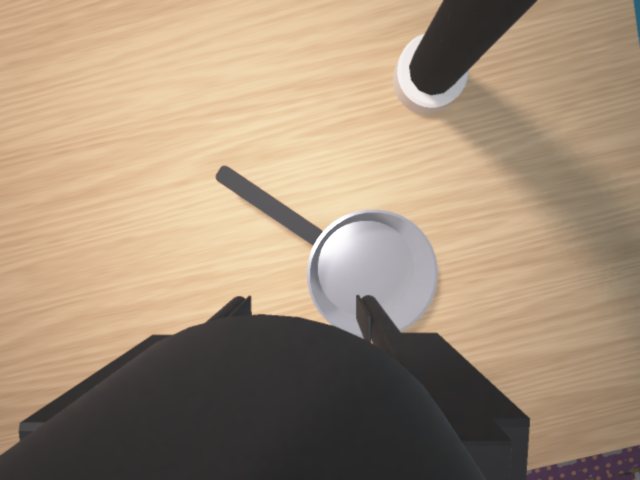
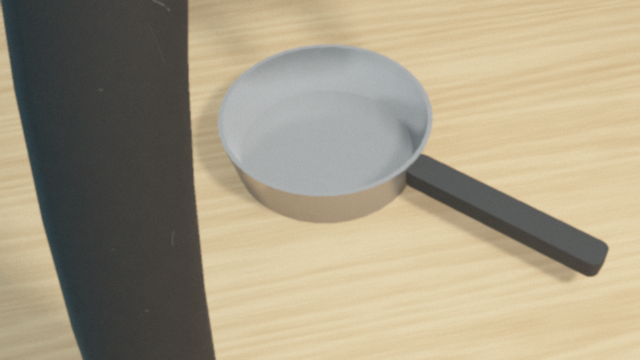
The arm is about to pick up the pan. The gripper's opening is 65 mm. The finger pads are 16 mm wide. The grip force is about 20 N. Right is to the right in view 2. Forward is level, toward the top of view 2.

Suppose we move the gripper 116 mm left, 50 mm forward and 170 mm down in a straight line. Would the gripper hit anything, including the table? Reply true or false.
true
